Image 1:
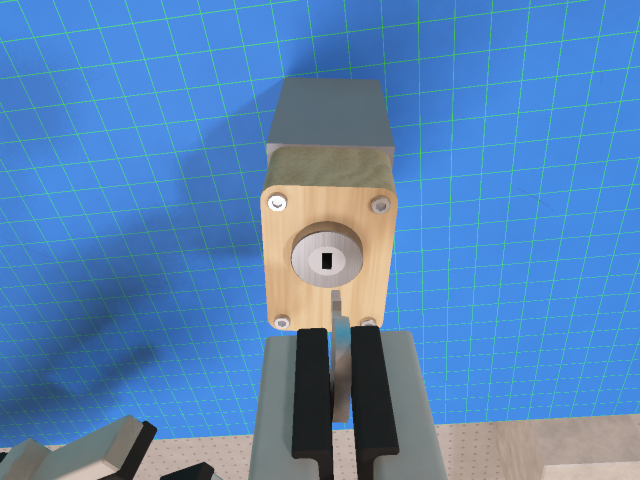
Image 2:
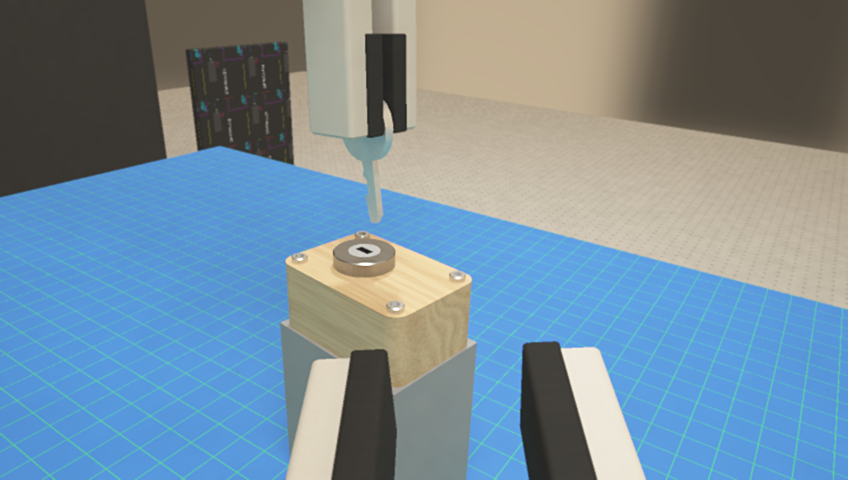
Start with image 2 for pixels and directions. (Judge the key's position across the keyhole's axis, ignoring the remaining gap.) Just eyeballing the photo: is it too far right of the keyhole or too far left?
It's too far right.
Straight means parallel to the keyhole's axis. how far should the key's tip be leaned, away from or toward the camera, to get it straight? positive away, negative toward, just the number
+9°
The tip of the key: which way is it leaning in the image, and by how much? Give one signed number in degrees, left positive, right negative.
-6°
